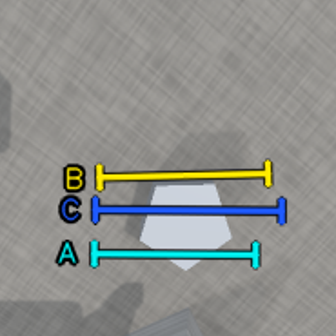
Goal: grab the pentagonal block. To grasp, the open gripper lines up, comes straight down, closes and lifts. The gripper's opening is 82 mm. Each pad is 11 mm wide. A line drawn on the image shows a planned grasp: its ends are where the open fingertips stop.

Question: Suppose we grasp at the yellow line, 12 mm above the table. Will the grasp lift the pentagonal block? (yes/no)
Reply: yes
